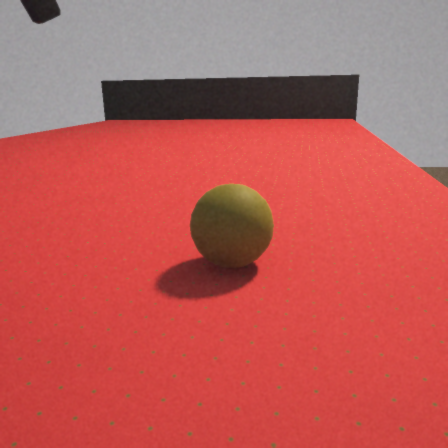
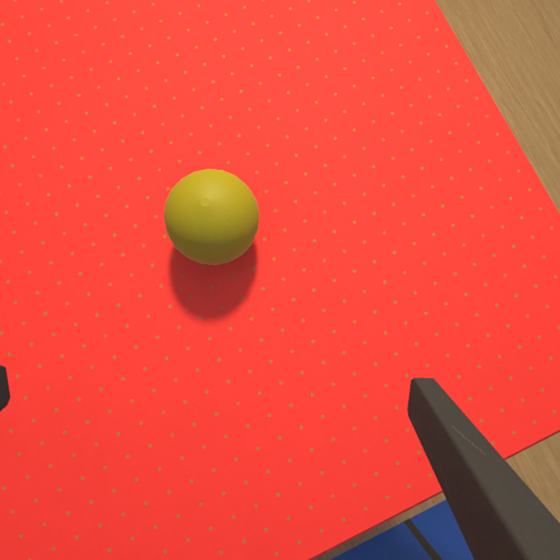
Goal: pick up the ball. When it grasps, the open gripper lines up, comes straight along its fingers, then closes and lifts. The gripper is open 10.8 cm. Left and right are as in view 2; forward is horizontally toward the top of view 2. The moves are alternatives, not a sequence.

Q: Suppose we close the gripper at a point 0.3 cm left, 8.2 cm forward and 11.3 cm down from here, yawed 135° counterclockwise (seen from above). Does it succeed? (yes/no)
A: yes

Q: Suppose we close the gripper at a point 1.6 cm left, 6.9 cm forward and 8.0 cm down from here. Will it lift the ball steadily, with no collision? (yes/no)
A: no

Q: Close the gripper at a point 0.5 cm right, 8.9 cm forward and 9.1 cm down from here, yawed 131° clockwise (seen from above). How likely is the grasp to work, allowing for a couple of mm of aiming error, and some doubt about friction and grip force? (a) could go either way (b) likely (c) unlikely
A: c

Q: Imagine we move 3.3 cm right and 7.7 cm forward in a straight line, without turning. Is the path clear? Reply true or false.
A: true

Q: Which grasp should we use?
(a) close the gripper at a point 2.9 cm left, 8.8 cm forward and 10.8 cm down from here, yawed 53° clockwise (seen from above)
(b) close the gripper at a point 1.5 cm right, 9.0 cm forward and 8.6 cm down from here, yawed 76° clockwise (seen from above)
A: (a)

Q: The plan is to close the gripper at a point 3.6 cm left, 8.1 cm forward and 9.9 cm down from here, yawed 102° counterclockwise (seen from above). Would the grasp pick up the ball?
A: No

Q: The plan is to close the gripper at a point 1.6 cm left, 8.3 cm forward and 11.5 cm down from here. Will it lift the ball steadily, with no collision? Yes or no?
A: Yes

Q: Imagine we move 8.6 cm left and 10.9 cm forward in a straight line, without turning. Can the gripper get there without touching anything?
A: Yes

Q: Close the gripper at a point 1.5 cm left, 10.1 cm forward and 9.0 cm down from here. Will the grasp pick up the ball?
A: No.
